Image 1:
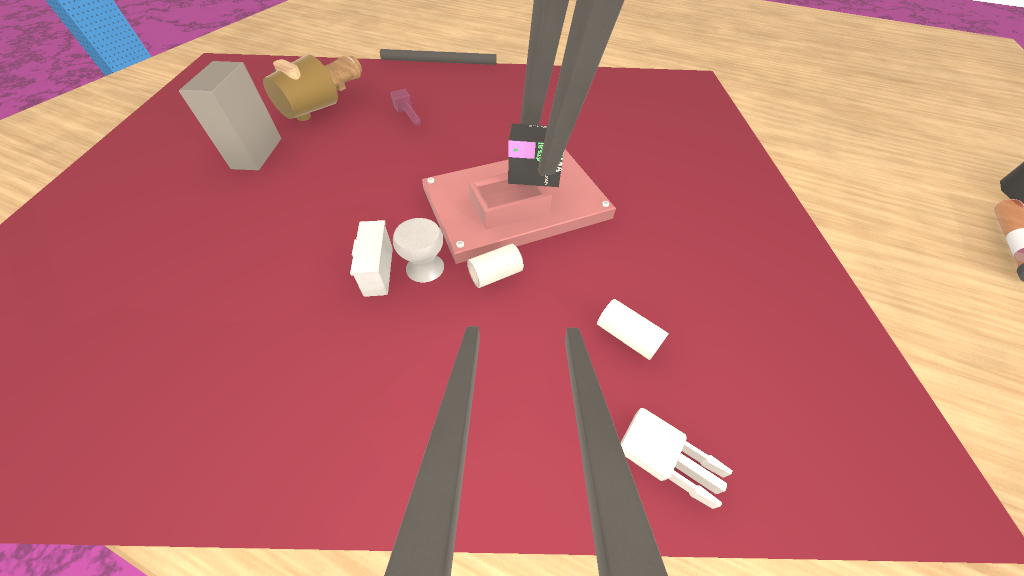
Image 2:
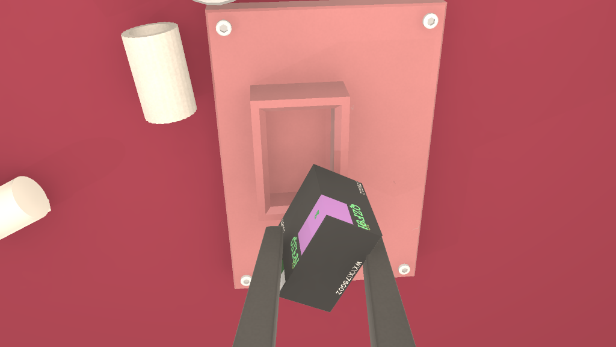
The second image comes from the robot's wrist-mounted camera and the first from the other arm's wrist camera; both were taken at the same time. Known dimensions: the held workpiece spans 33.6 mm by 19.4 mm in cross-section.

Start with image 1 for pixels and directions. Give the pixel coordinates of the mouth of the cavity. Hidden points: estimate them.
(509, 188)
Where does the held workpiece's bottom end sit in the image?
(534, 176)
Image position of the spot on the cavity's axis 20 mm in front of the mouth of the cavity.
(510, 161)
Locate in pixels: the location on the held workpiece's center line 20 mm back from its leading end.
(536, 150)
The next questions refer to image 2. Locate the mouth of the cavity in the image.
(301, 162)
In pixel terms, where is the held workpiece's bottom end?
(315, 210)
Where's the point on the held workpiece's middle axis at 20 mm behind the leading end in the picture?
(323, 244)
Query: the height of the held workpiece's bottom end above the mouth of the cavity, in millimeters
0.4
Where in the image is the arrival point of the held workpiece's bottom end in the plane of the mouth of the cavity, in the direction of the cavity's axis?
(315, 209)
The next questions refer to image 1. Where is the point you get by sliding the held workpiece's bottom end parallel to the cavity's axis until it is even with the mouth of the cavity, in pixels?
(534, 177)
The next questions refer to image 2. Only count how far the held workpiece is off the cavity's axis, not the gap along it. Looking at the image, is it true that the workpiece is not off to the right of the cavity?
No
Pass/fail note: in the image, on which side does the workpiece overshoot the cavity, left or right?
Right
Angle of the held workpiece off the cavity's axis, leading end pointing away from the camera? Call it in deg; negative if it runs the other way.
0
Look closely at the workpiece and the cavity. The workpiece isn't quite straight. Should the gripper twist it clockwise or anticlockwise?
anticlockwise
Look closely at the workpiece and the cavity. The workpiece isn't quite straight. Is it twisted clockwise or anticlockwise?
clockwise
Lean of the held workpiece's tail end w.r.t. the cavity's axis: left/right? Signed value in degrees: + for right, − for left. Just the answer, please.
1
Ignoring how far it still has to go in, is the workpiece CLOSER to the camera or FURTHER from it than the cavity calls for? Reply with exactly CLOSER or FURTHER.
FURTHER
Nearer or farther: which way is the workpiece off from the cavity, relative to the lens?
Farther
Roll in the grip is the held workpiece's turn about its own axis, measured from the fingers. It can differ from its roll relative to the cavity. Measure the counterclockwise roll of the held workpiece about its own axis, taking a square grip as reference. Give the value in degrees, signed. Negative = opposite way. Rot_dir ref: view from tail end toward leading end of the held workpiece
-27
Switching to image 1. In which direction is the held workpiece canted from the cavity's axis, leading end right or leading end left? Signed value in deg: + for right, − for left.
0
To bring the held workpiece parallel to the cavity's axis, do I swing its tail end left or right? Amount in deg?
0°
